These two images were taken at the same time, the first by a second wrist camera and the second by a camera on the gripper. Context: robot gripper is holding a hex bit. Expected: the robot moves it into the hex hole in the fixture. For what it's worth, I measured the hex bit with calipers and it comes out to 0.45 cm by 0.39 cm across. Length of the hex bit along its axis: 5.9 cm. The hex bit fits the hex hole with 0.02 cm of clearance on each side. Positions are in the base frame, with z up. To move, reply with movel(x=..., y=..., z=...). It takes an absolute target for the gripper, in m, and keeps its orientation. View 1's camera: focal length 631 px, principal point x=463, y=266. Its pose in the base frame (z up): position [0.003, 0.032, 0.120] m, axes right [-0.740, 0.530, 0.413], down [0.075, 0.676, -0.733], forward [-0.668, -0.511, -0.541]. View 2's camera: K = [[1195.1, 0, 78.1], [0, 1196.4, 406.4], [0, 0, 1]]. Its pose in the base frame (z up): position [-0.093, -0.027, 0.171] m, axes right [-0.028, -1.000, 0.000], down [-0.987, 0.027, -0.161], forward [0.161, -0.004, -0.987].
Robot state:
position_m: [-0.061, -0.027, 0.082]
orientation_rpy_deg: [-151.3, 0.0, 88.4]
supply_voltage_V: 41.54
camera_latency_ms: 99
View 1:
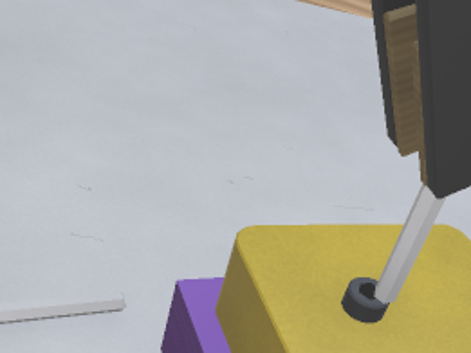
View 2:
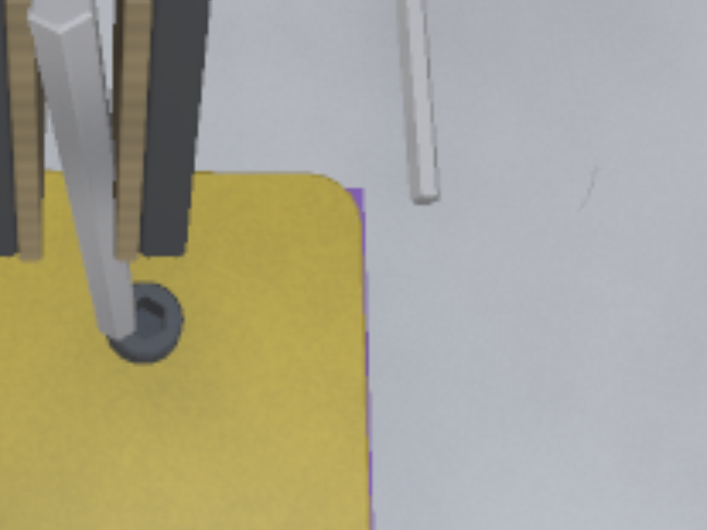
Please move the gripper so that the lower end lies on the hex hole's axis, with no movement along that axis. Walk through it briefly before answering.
Now at [-0.061, -0.027, 0.082]
Move by [0.001, -0.003, 0.000]
x: -0.061 + 0.001 = -0.060
y: -0.027 - 0.003 = -0.030
z: 0.082 + 0.000 = 0.082
So: movel(x=-0.060, y=-0.030, z=0.082)
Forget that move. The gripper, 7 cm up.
movel(x=-0.061, y=-0.027, z=0.152)
